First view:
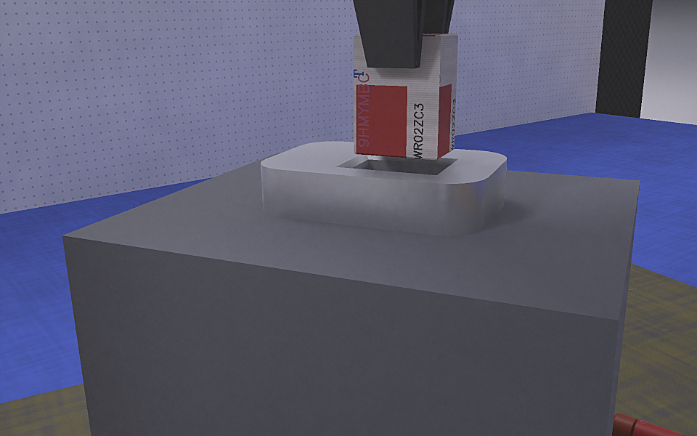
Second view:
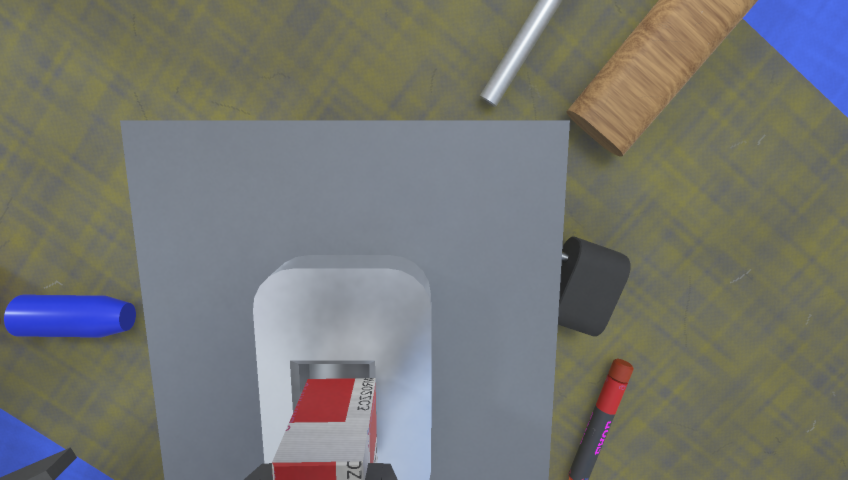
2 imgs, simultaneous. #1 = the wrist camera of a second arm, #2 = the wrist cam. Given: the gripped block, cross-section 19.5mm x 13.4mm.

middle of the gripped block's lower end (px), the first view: [404, 152]
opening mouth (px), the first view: [398, 162]
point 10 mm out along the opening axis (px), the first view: [398, 119]
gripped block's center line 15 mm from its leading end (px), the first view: [405, 85]
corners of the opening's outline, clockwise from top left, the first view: [343, 166], [368, 153], [451, 159], [432, 173]
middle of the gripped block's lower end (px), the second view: [343, 421]
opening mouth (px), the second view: [334, 413]
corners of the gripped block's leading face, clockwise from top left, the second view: [308, 378], [375, 377], [377, 463], [312, 464]
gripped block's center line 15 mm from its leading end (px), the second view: [331, 471]
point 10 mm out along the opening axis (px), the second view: [324, 442]
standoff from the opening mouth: 2 mm
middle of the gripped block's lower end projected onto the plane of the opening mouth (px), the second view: [345, 416]
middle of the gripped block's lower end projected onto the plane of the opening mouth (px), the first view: [404, 161]

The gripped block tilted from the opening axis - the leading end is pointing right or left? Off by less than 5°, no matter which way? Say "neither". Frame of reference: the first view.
neither

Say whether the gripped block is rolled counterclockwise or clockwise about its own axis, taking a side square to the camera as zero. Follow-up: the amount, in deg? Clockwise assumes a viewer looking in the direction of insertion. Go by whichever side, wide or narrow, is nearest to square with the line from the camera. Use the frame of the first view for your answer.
clockwise, 19.3°

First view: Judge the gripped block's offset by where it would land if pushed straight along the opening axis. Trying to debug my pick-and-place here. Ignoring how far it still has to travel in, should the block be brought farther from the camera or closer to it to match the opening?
Closer

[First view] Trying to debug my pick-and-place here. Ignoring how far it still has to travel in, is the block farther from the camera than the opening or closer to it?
Farther

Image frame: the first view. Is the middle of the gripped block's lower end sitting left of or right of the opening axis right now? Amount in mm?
right, 1 mm
